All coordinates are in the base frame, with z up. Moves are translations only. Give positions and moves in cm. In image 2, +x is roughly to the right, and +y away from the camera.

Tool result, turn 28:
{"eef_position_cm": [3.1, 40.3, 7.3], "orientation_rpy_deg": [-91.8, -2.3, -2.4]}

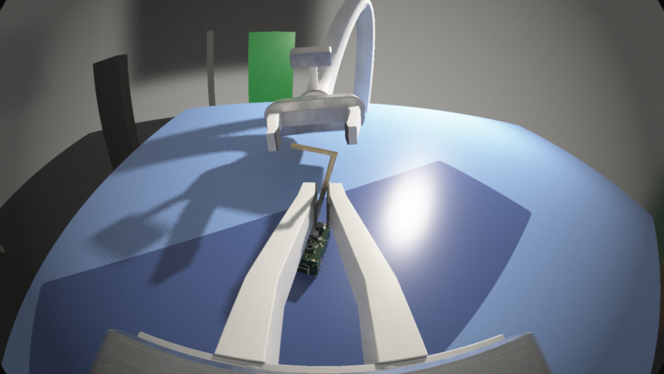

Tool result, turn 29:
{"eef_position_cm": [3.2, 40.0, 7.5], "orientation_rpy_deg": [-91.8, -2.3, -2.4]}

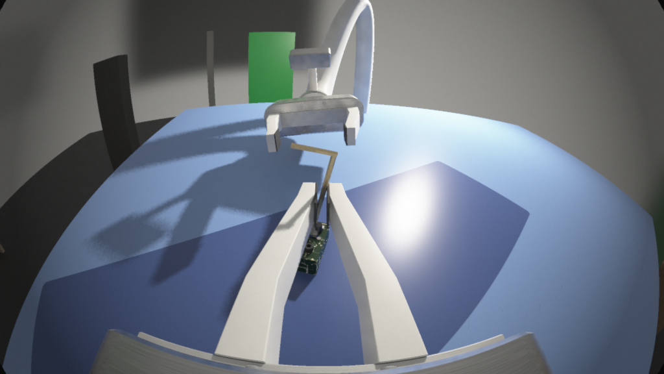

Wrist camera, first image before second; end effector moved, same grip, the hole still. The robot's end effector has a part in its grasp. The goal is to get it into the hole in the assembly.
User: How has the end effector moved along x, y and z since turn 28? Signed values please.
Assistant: [0.1, -0.3, 0.2]
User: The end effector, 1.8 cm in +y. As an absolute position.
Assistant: [3.2, 41.8, 7.5]
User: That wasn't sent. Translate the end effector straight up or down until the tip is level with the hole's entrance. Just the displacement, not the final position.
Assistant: [0.0, 0.0, -1.3]
